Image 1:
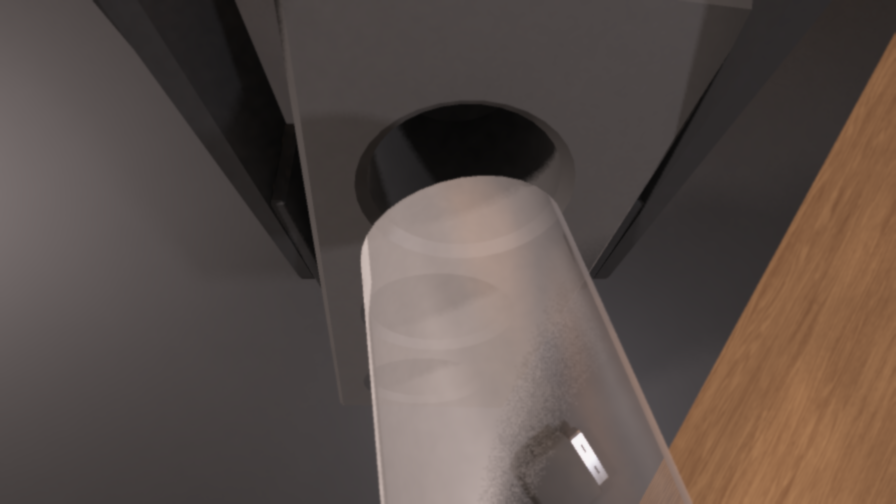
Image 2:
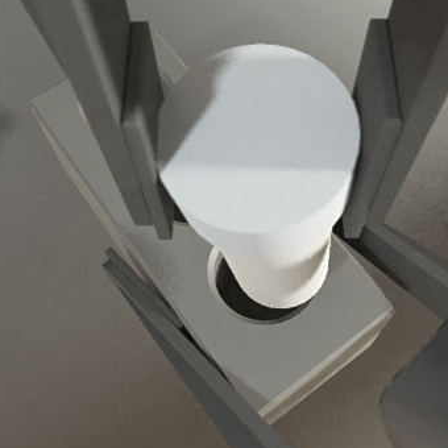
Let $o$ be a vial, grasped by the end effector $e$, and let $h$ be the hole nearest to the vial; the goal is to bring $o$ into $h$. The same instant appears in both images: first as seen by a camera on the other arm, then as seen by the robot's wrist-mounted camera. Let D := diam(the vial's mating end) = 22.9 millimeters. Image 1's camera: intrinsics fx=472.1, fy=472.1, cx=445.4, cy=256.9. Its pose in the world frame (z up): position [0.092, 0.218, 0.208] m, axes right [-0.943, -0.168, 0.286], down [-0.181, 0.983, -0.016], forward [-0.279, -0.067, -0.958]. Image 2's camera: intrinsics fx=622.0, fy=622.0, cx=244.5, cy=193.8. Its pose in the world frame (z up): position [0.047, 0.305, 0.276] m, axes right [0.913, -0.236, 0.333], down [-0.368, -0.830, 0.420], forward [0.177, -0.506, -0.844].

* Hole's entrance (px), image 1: [464, 193]
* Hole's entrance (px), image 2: [263, 269]
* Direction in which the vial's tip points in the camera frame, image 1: [-0.17, -0.77, 0.61]
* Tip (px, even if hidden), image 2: [280, 262]
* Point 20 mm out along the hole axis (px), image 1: [472, 323]
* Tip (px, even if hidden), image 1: [462, 246]
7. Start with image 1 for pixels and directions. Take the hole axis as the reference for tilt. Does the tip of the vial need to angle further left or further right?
Further right
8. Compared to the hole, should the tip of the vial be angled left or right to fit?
Right.
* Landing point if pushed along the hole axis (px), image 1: [458, 168]
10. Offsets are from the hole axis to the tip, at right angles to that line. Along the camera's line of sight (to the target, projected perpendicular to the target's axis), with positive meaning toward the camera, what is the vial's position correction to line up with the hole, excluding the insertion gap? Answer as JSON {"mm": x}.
{"mm": -4.7}
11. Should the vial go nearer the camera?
No
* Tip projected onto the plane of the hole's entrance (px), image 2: [278, 279]
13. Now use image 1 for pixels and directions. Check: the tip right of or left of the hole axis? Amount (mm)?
0.6 mm left
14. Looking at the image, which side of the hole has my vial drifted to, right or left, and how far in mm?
Left, 0.6 mm
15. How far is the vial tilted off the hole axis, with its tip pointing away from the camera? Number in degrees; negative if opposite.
+1.1
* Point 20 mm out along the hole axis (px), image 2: [265, 240]
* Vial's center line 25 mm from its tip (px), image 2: [275, 234]
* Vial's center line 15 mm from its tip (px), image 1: [493, 368]
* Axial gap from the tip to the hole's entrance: 12.8 mm
